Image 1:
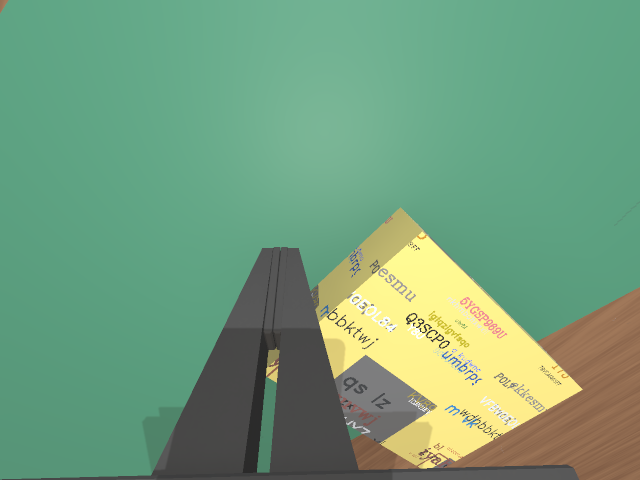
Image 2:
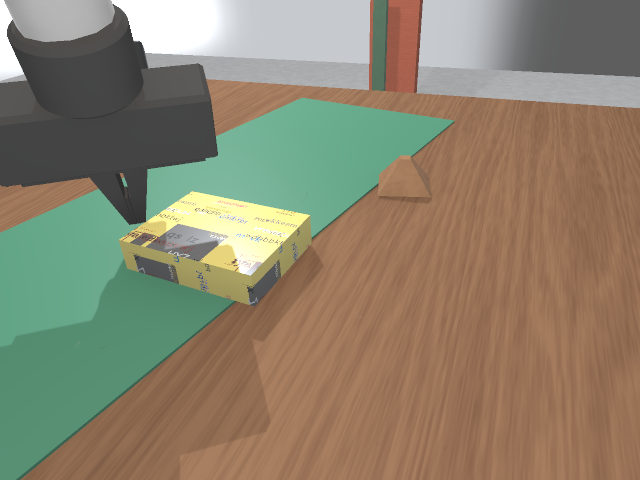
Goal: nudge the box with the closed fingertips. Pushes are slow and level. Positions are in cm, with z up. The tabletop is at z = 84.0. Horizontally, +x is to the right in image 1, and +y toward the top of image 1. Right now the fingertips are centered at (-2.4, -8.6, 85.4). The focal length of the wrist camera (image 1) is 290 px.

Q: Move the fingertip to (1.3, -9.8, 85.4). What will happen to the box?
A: It slides, and turns clockwise by about 15° (seen from above).
